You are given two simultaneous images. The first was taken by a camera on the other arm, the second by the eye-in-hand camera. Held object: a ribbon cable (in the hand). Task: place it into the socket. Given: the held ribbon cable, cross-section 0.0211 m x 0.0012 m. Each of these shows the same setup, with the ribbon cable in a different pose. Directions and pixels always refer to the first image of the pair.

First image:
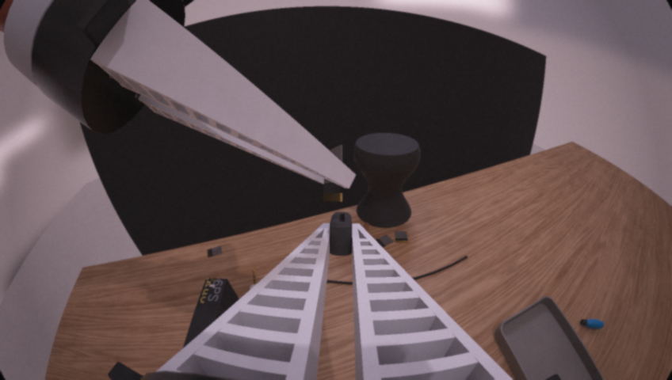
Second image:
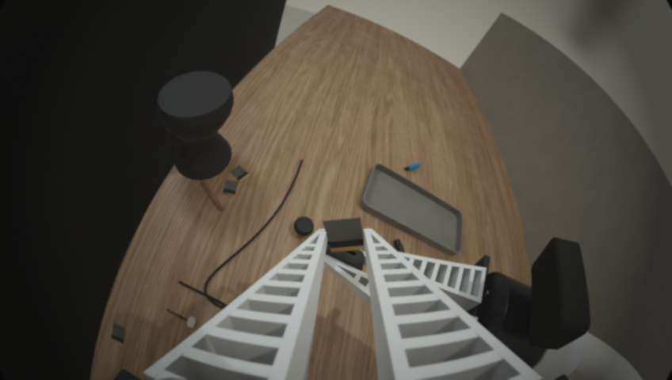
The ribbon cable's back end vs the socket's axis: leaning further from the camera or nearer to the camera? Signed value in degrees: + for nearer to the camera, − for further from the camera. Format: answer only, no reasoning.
-8.5
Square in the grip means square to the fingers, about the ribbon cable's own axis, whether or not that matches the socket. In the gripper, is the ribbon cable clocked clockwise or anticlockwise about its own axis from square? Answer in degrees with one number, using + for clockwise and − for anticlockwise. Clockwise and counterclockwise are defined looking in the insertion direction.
0.3
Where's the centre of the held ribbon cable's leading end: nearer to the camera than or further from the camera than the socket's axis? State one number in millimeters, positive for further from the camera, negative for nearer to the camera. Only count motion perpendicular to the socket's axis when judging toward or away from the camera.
-8.1
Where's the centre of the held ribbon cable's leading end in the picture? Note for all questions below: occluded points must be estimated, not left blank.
(332, 201)
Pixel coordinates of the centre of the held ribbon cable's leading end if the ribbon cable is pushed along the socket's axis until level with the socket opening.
(332, 220)
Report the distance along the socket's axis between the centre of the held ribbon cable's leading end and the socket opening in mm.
9.9 mm

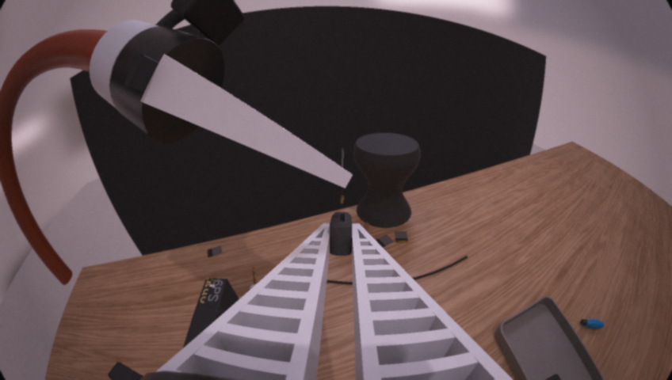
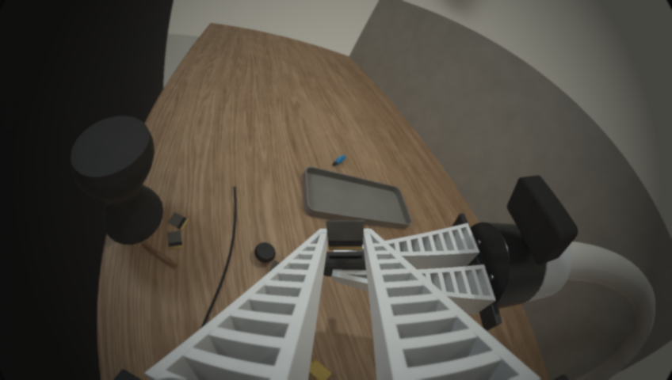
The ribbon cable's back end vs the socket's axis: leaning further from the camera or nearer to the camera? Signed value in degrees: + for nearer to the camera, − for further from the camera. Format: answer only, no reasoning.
0.0
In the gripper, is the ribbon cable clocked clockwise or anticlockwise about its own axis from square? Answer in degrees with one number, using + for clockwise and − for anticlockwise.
0.0
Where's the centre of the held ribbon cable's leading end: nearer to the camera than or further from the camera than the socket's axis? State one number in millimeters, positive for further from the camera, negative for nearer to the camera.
0.0
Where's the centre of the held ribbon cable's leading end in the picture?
(342, 200)
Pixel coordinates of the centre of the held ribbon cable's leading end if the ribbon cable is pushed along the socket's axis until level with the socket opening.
(342, 216)
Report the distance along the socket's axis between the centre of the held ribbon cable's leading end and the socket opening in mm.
9.3 mm

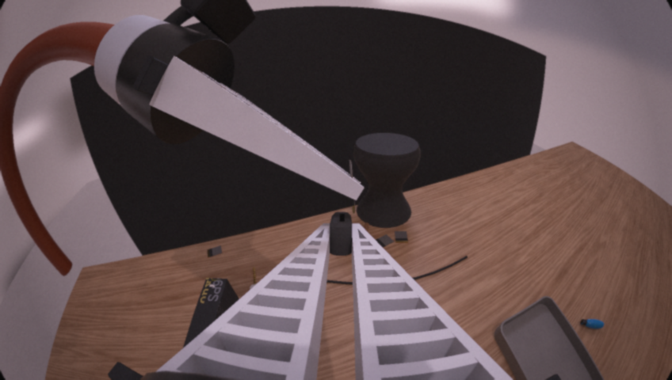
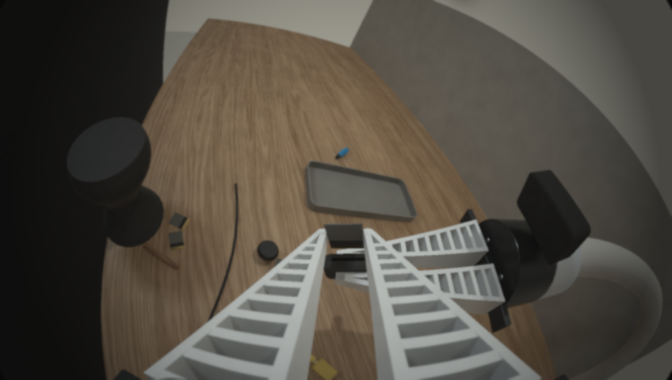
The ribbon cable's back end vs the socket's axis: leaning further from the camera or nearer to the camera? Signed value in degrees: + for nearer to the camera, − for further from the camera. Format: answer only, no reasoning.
-3.4
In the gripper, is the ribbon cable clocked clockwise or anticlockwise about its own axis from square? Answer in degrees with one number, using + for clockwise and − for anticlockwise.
2.7
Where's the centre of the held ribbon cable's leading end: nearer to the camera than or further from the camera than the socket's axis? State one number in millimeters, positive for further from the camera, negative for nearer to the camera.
1.2
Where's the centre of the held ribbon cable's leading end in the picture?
(354, 210)
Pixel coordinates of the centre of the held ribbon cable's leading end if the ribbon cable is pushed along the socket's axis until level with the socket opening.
(353, 216)
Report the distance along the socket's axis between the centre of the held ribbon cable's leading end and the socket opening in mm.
3.3 mm

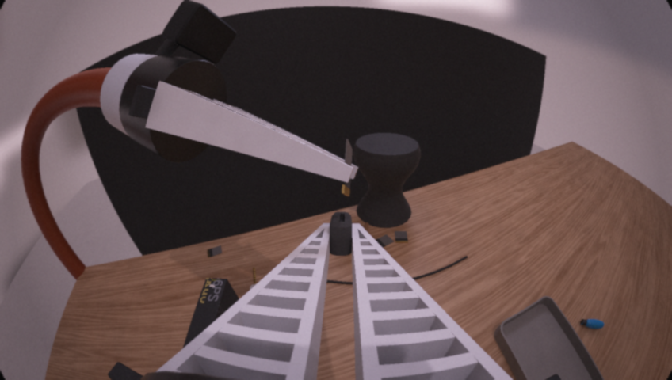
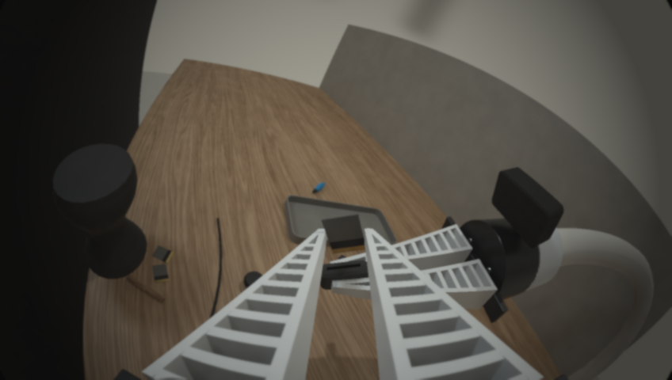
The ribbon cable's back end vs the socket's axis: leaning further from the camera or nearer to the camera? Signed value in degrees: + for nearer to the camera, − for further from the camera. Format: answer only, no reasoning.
-10.7
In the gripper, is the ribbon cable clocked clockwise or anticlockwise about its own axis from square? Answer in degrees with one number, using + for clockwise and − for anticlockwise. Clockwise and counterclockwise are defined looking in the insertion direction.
1.4
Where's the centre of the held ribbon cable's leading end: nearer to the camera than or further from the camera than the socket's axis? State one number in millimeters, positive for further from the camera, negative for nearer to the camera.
-4.3
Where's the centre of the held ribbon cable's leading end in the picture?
(345, 194)
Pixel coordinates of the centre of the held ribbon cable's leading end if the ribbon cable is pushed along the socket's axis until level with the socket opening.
(345, 218)
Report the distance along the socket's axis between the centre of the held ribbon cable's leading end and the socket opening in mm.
13.0 mm

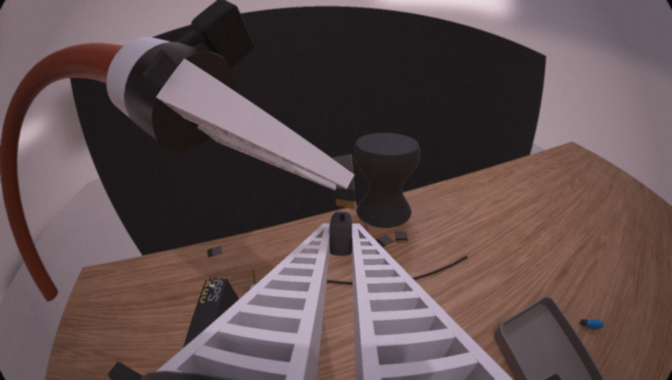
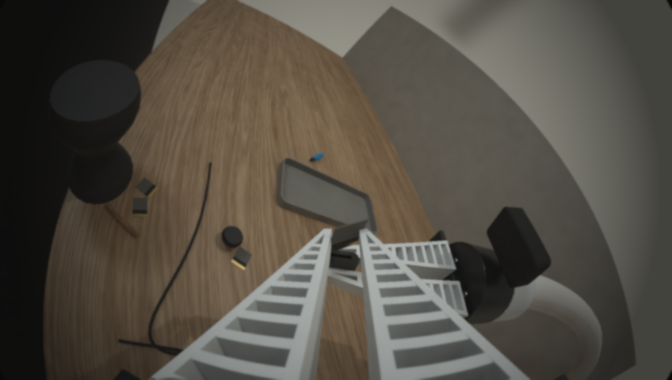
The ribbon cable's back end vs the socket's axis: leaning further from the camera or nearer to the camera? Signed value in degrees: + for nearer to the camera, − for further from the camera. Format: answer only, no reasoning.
-0.3
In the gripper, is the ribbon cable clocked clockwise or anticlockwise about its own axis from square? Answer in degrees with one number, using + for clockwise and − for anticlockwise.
-26.4
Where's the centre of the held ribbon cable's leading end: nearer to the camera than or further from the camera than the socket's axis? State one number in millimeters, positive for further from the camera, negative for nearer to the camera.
-2.9
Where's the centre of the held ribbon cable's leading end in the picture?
(345, 207)
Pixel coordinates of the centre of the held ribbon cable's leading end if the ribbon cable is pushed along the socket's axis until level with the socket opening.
(345, 218)
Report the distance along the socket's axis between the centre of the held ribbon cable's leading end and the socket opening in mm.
6.1 mm

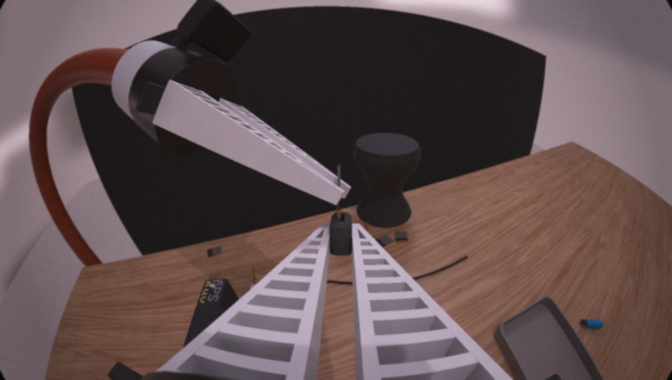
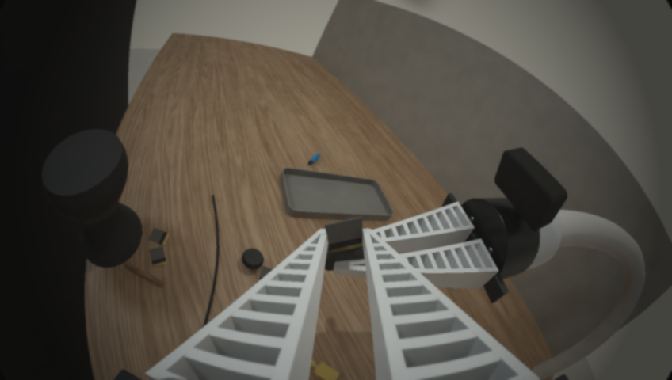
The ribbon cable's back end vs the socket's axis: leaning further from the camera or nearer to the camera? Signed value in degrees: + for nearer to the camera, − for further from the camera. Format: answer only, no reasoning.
-3.5
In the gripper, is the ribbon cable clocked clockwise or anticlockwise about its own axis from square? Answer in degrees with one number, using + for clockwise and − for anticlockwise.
-12.5
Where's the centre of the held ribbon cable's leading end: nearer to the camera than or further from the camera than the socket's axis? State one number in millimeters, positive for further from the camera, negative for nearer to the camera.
0.2
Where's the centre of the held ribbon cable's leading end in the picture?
(338, 215)
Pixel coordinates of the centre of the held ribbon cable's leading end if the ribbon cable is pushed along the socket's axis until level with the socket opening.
(338, 216)
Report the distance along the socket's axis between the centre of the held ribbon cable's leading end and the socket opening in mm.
0.8 mm
